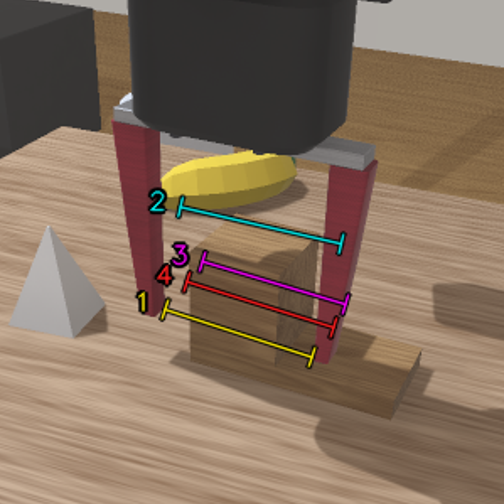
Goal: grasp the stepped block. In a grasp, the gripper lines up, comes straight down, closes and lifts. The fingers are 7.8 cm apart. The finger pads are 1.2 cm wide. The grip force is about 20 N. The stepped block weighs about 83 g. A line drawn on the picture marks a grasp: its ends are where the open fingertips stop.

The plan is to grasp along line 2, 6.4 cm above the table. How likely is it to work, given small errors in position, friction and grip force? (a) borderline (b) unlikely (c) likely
b
